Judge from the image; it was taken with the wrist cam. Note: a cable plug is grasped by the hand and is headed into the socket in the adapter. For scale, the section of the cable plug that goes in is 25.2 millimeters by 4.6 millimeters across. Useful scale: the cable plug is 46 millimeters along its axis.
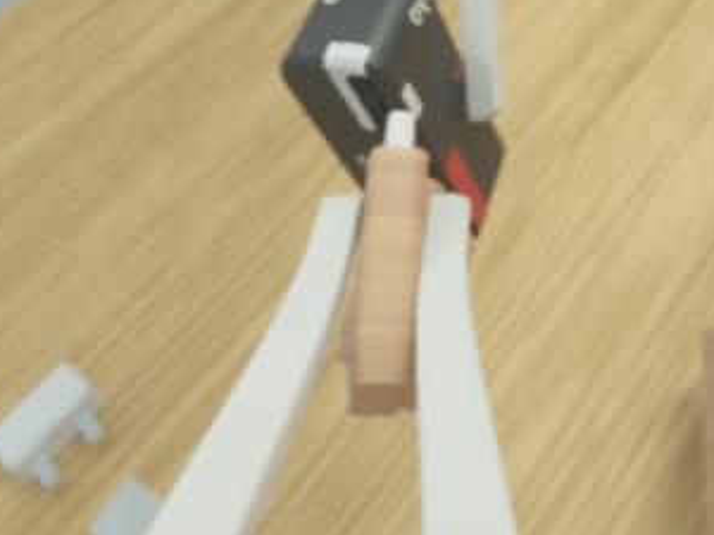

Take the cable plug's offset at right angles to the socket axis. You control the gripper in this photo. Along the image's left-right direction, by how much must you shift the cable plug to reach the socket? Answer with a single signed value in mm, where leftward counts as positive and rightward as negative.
+5 mm
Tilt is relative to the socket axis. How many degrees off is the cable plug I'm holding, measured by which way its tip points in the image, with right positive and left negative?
-17°
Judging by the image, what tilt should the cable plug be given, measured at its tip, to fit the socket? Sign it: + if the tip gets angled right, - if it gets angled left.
17°
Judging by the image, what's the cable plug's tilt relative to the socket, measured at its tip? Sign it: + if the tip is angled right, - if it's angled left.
-17°
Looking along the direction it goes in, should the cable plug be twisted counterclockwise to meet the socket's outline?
Yes.
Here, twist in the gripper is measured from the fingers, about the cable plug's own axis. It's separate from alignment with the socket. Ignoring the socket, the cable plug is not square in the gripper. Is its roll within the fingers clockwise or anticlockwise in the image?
Clockwise
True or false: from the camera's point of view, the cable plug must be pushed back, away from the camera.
True
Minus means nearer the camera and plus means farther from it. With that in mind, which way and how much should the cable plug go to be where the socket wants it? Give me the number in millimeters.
+2 mm
